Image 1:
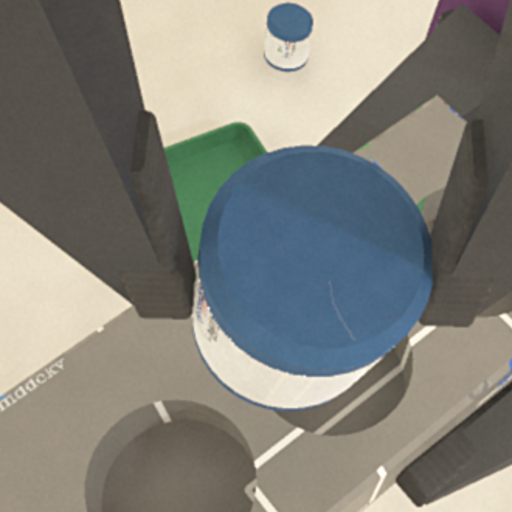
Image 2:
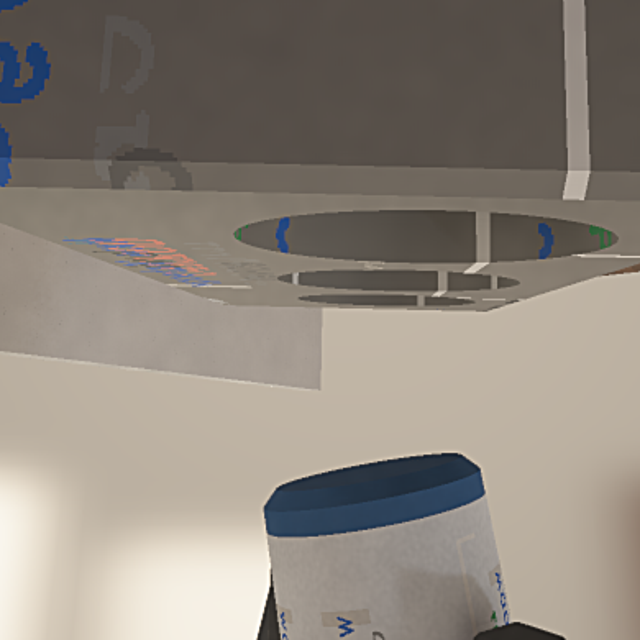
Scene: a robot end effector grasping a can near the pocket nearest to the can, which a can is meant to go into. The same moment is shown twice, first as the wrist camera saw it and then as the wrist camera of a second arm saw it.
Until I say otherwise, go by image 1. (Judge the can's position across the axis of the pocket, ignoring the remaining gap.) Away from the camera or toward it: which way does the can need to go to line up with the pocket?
away
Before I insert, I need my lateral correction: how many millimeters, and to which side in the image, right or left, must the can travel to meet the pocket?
9 mm, right
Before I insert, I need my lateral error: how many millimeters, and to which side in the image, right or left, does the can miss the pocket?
9 mm, left
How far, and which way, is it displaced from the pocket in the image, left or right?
9 mm left
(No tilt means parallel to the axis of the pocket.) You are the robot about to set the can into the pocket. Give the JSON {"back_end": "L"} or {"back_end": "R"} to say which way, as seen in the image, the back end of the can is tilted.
{"back_end": "R"}
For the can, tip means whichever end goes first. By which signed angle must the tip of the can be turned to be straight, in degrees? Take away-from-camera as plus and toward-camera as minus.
-6.7°
